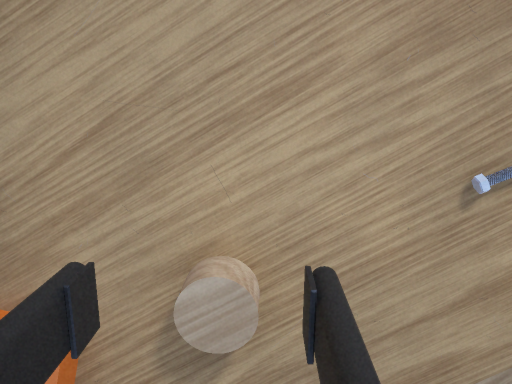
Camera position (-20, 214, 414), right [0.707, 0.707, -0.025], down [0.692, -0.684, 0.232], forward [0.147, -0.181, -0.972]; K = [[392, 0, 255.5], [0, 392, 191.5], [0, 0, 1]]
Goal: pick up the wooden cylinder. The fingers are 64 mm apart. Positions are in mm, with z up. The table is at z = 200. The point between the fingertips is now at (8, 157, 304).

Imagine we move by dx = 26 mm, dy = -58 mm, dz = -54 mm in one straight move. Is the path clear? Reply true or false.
true
